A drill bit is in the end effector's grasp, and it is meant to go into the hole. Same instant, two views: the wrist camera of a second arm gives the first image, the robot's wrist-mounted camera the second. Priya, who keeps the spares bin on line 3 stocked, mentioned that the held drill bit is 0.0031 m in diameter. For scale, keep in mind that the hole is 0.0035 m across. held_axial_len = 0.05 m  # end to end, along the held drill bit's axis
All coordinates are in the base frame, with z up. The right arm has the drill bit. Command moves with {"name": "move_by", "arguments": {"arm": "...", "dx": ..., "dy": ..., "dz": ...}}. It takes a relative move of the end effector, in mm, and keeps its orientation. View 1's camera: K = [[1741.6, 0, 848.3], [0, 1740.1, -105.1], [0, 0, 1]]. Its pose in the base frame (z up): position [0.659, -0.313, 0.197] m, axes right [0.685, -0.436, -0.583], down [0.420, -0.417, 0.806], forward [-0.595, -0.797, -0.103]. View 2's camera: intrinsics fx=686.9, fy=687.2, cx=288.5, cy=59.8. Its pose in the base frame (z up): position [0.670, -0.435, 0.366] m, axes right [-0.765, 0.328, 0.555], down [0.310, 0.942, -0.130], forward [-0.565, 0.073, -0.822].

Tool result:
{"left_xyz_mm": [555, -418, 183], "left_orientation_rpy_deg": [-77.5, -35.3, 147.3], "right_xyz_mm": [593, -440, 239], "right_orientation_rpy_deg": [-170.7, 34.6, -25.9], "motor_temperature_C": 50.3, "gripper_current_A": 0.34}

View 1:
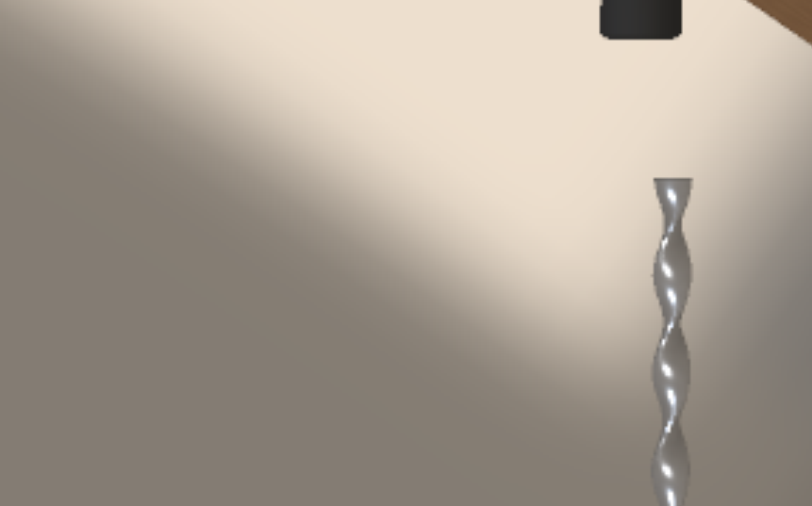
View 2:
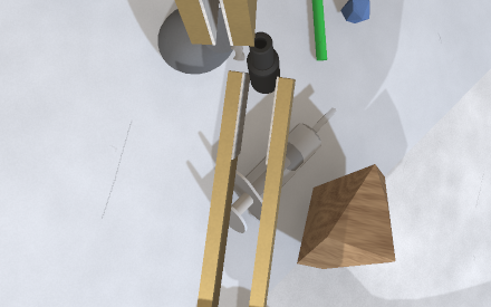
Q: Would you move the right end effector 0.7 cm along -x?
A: {"name": "move_by", "arguments": {"arm": "right", "dx": -7, "dy": 0, "dz": 0}}
